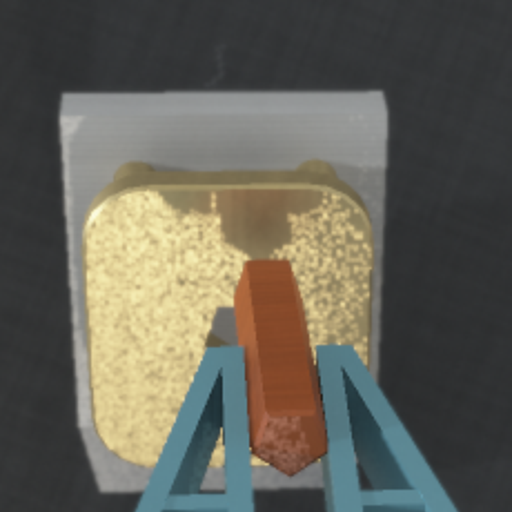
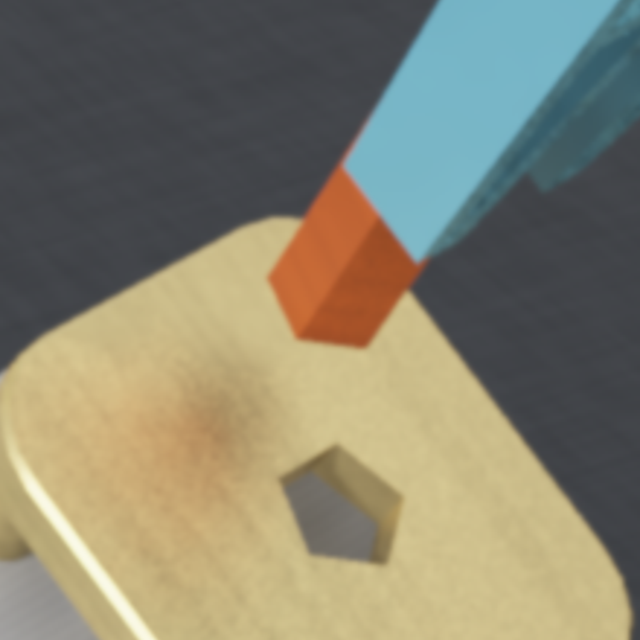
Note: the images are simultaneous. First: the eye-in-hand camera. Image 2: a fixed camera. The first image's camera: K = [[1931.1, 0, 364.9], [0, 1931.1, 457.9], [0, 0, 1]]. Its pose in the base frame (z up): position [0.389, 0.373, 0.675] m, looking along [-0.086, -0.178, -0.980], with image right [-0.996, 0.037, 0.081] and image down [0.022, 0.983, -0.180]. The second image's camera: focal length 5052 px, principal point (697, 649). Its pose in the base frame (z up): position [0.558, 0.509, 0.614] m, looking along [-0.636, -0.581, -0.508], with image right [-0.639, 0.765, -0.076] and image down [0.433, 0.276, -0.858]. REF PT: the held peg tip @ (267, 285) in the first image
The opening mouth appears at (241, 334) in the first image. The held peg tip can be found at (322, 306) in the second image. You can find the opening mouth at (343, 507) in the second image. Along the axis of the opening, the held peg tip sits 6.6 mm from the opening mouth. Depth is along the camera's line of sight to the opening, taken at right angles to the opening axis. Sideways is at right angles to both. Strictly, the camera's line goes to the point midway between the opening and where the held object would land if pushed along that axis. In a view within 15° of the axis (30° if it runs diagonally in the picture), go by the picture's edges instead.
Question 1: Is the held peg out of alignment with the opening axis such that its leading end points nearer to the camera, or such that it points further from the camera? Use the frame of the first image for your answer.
further

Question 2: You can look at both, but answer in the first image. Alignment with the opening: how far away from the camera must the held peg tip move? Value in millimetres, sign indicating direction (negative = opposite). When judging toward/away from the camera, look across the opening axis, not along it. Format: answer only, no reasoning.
+9

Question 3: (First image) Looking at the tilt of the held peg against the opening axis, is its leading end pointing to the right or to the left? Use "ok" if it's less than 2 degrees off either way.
ok
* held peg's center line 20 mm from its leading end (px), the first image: (280, 370)
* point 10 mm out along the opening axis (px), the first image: (244, 382)
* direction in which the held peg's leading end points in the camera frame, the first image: [-0.10, -0.47, 0.88]
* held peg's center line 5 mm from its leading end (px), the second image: (355, 256)
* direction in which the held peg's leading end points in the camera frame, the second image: [-0.43, 0.51, 0.75]
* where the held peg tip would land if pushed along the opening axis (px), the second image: (274, 360)
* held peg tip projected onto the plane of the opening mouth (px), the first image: (264, 254)
